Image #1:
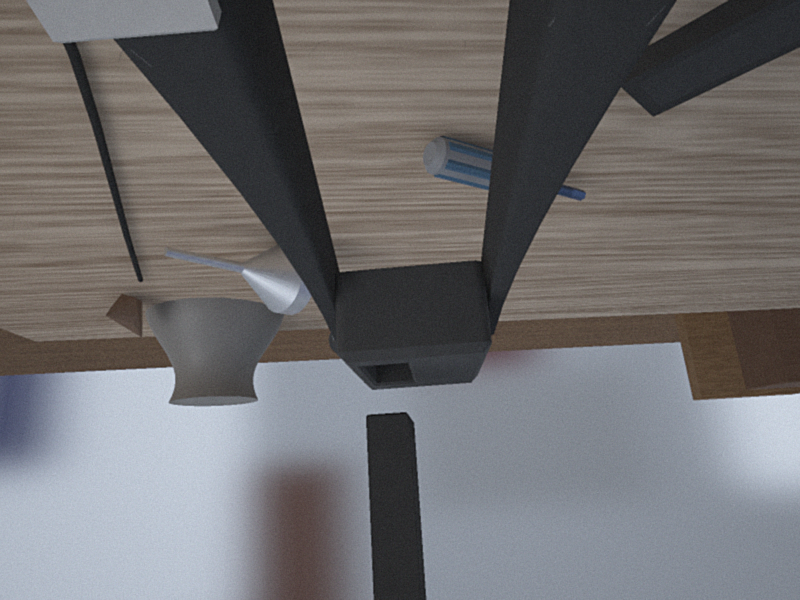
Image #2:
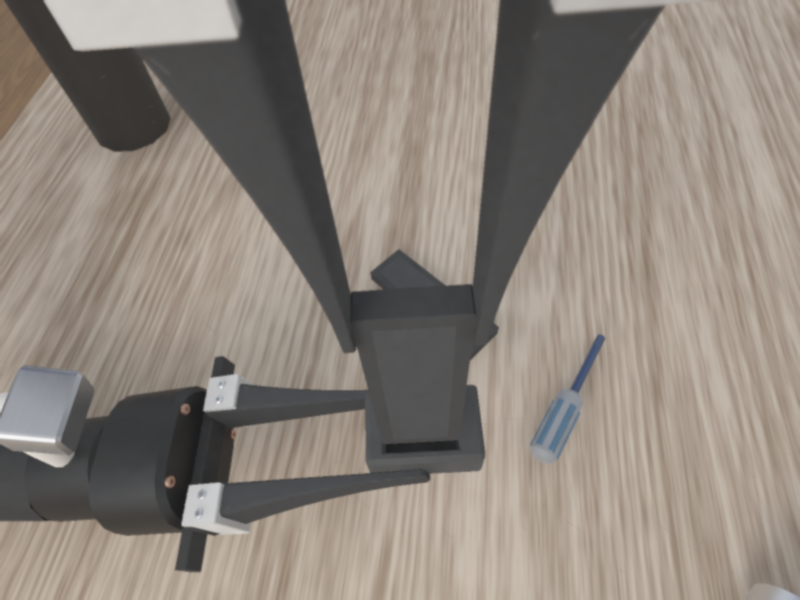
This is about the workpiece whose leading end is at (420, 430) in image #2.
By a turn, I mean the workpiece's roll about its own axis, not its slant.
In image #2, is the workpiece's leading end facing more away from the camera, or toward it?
Away
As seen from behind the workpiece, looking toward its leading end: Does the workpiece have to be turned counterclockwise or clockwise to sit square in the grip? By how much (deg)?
0°
